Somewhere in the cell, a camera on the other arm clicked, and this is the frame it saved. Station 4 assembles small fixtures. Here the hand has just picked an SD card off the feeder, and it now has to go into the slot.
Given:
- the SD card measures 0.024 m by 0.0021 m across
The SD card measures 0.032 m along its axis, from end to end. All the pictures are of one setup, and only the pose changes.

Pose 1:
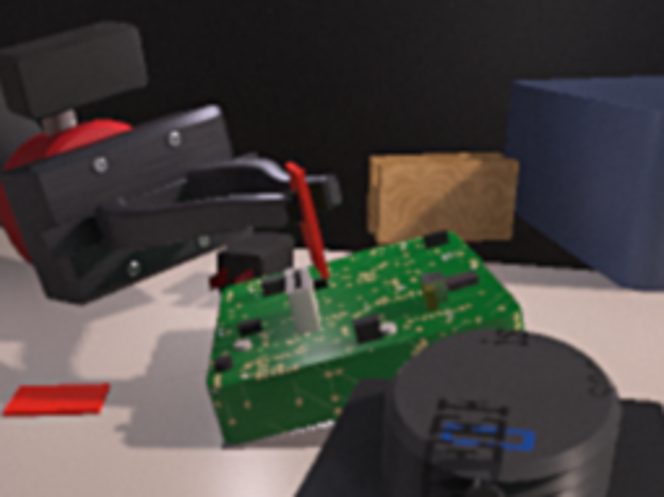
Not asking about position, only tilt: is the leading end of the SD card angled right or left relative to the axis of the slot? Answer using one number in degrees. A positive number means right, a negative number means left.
1

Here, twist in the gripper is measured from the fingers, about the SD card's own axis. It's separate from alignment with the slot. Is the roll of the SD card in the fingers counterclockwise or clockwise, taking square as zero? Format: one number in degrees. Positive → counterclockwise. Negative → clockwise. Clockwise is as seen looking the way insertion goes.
-28

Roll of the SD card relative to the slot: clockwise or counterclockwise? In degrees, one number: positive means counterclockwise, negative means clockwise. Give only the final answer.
7

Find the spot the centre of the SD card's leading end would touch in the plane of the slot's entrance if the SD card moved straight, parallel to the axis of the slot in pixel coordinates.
(321, 275)

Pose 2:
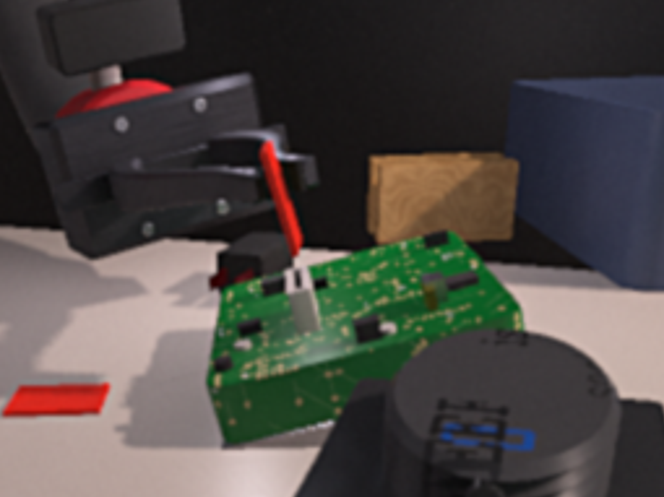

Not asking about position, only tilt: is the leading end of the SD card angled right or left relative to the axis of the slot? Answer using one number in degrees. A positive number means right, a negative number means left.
3

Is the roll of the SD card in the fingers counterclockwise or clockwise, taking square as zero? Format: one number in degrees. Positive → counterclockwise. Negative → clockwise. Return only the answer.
-29

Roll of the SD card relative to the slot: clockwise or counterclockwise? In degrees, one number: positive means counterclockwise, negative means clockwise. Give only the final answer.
-4

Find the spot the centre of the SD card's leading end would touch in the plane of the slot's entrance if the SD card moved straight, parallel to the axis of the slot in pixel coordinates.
(303, 275)

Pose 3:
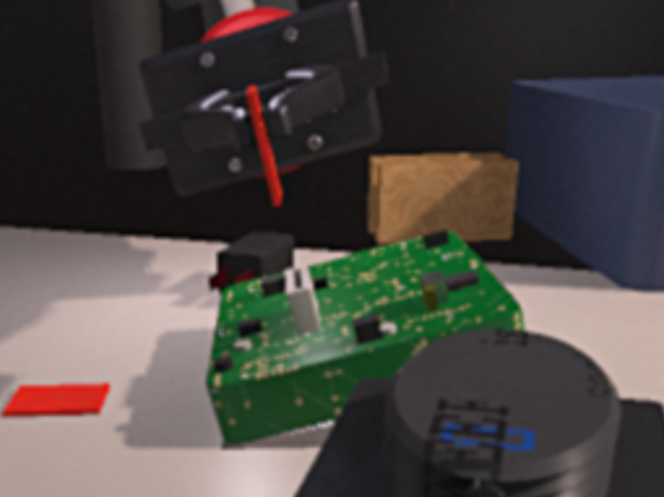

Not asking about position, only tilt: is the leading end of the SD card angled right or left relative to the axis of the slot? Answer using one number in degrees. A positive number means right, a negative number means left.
0

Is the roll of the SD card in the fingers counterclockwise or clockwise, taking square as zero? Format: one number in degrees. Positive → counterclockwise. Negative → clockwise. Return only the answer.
0

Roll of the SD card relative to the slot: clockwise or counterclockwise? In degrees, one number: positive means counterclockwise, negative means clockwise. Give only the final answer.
0

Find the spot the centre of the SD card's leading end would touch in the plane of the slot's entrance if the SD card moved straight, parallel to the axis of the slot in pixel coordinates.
(297, 278)

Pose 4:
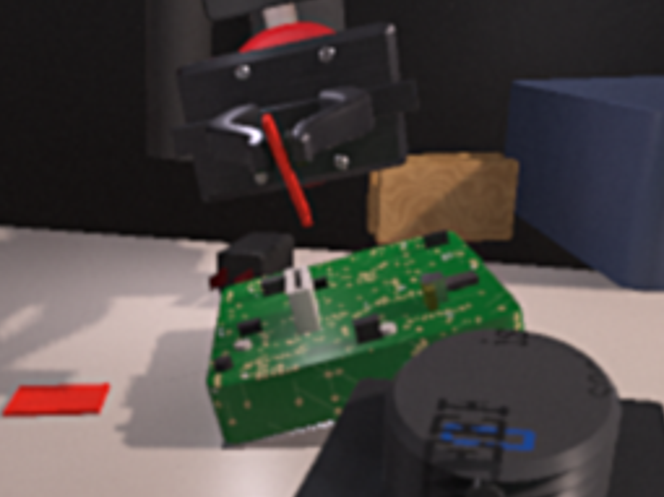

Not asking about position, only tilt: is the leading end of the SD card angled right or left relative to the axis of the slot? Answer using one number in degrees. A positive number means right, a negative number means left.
9

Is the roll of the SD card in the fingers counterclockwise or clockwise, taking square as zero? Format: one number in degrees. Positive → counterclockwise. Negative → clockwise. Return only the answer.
4

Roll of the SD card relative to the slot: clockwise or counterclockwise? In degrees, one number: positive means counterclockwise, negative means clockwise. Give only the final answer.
0

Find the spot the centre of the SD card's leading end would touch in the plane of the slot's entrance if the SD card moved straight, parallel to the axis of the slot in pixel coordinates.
(318, 269)

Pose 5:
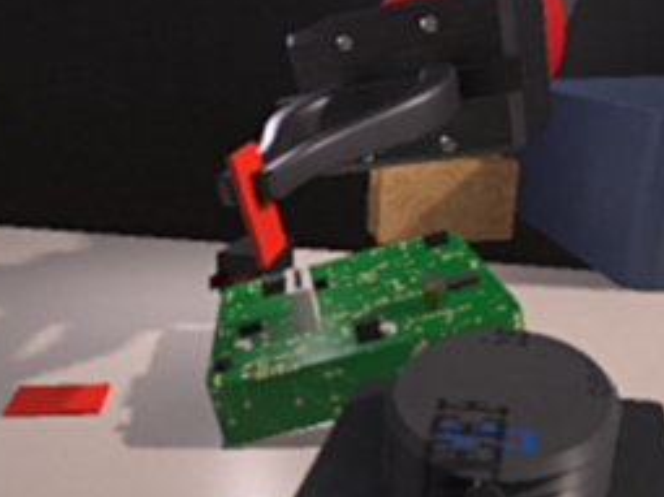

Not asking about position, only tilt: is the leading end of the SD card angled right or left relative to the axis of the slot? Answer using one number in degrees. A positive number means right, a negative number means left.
2

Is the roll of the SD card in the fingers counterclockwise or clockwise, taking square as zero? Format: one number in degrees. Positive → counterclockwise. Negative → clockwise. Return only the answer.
18

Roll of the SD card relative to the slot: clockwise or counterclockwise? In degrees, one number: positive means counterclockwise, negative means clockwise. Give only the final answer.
-15

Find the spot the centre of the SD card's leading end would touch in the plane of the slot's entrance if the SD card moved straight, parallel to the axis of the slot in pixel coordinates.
(282, 291)

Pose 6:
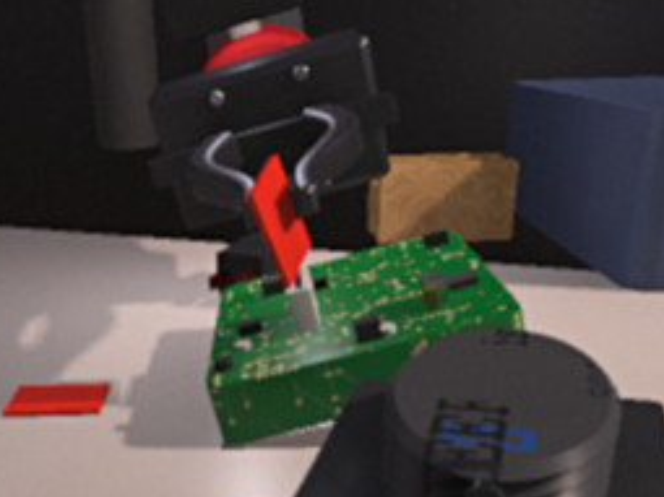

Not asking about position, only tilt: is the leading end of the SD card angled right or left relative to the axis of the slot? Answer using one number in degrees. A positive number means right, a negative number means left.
7

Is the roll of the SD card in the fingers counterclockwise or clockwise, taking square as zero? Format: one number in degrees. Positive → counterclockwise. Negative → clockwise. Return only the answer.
-22

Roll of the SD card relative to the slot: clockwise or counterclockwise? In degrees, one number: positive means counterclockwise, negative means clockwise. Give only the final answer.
-23

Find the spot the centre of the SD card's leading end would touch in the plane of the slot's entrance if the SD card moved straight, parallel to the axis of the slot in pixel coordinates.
(301, 279)

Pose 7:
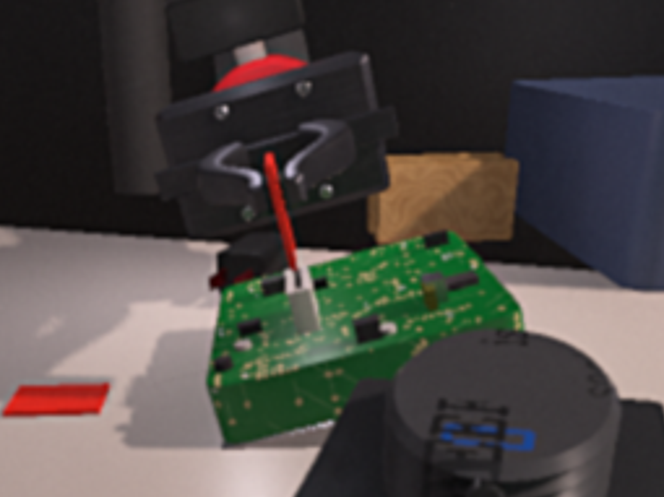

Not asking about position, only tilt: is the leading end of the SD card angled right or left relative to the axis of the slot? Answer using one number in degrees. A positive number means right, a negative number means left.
0

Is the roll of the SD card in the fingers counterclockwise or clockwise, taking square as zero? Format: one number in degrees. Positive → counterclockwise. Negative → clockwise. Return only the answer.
0

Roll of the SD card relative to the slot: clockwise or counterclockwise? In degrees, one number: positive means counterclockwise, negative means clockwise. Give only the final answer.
0

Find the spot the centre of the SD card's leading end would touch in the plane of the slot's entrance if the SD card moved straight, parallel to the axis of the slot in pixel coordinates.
(297, 278)

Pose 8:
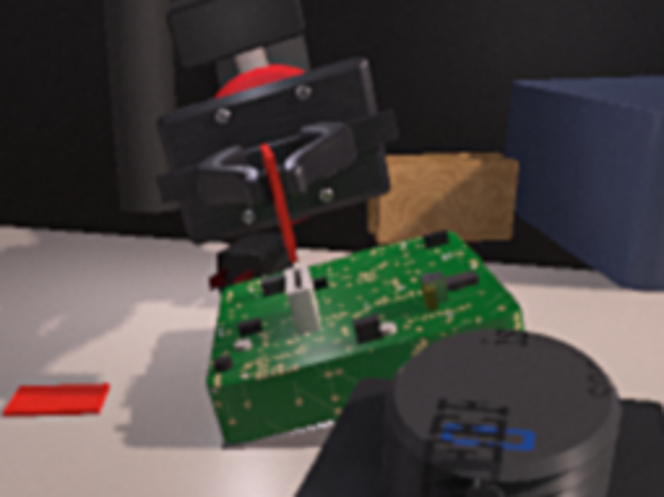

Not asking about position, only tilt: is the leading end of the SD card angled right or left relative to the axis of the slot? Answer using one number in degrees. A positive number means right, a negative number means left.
0

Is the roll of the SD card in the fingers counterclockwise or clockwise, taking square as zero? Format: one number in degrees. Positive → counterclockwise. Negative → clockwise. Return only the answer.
4

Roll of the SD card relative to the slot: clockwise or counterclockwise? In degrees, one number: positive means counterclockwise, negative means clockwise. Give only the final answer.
4

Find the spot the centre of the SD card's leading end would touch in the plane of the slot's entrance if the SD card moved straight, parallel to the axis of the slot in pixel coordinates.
(297, 276)
